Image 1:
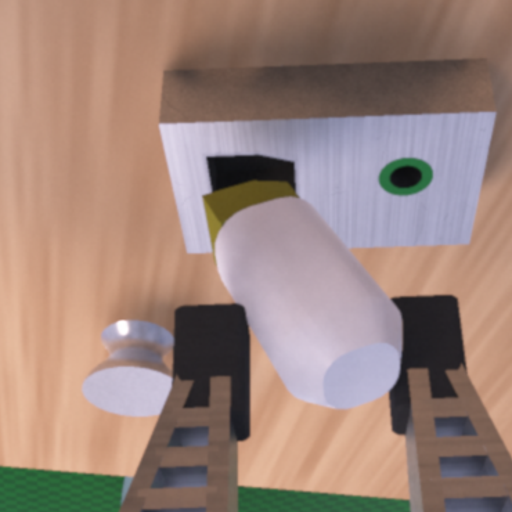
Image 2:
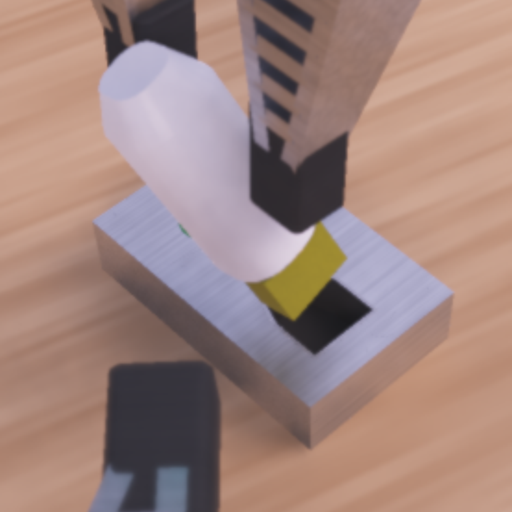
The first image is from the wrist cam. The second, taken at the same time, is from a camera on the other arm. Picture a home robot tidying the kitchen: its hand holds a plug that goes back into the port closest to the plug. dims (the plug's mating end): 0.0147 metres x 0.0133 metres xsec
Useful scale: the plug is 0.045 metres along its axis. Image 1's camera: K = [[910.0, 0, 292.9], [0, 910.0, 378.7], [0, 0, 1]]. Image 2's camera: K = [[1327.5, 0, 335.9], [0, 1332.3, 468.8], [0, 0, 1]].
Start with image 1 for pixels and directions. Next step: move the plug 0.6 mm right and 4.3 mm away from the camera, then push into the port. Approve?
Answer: No. Swing the plug's tail end 20° left and 21° away from the camera, pivoting on its tip. Then make that move, and push it straight in.
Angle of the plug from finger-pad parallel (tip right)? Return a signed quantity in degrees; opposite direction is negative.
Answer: -21
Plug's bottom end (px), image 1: x=249, y=217
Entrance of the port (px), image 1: x=253, y=182
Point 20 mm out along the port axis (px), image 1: x=251, y=271
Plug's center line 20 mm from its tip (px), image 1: x=292, y=278
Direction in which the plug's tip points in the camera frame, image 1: [-0.37, -0.60, 0.71]
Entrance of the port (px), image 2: x=312, y=306
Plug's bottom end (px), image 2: x=294, y=276
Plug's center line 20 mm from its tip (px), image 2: x=229, y=193
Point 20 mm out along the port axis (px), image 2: x=312, y=226
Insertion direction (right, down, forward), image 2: [-0.01, 0.53, 0.85]
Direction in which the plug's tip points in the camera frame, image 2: [0.46, 0.51, 0.72]
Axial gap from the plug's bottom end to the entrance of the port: 11.8 mm
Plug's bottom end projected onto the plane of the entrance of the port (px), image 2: x=295, y=321
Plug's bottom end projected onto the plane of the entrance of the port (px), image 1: x=249, y=165
